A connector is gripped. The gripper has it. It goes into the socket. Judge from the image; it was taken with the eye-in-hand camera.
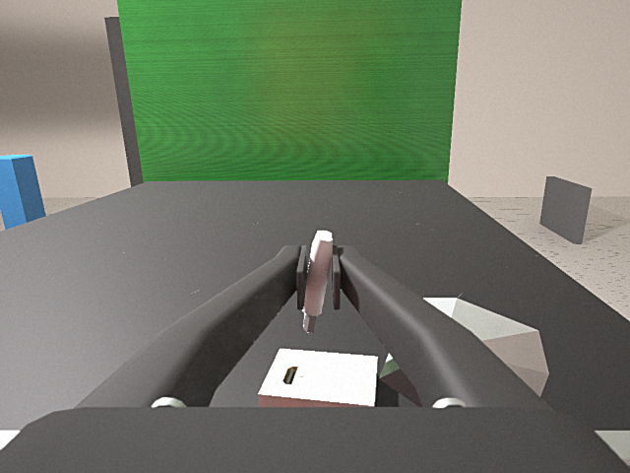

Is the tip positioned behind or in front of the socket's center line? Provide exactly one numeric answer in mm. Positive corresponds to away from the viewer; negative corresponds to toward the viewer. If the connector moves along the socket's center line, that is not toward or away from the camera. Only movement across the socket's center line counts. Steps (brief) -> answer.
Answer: Tip at (308, 324), socket at (290, 375)
Gap along the axis ≈ 33.2 mm
Pushed straight in, it lands at (310, 388)
Its miss has a component of 14.7 px toward the viewer
Scale that way ≈ 1.34 px/mm
Offset = 14.7 / 1.34 = 11.0 mm
Answer: -11.0
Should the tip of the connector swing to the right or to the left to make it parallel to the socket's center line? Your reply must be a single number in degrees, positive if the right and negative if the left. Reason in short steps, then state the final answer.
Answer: Tip at (308, 324)
30 mm back along its center line: (320, 260)
If it were straight, that would be at (306, 259)
The difference has a component of 13.2 px to the right
At about 2.41 px/mm, that's 13.2 / 2.41 = 5.5 mm
Its tail end leans asin(5.5 / 30) = 11° that way, so its tip points to the left
Answer: 11
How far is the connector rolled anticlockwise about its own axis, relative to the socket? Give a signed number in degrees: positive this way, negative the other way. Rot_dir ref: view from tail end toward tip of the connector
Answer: 9
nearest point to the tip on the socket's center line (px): (287, 313)
